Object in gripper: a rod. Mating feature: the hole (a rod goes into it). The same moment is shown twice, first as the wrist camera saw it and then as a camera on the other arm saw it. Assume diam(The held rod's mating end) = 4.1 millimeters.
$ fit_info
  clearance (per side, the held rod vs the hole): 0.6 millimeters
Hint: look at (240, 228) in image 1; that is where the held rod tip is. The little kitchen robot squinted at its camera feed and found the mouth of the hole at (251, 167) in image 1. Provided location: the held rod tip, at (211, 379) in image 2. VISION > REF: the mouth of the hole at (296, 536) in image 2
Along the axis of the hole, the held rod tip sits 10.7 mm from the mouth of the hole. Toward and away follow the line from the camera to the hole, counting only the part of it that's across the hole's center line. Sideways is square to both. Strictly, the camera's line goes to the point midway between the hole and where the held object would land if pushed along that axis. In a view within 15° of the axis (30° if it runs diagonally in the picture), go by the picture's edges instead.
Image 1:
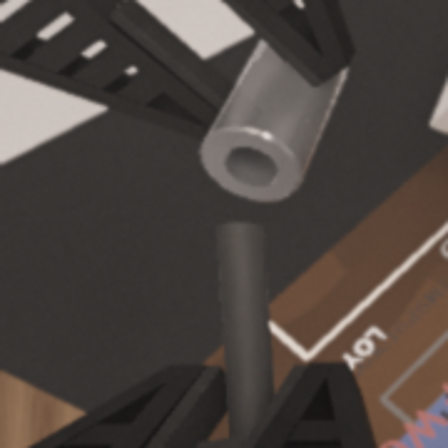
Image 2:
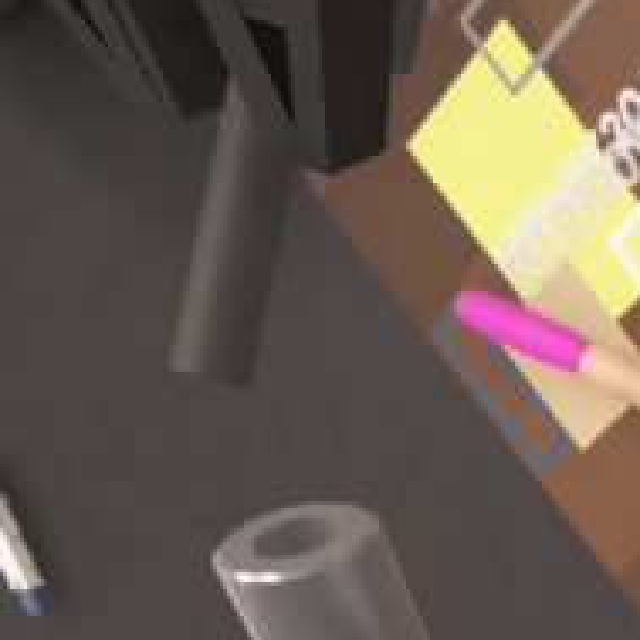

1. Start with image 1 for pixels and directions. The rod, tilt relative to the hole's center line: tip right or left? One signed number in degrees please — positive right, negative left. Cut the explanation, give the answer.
-23
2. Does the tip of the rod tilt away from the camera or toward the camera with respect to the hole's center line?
Toward
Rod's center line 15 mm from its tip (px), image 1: (249, 374)
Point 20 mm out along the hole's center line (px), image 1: (190, 290)
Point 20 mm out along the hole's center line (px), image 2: (152, 229)
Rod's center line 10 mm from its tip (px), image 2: (245, 216)
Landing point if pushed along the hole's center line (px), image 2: (282, 528)
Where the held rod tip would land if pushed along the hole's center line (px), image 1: (269, 167)
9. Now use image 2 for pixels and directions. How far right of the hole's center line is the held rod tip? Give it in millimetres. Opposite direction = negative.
-0.6
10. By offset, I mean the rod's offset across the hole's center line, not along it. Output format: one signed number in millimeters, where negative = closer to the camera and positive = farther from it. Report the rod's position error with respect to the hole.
1.7
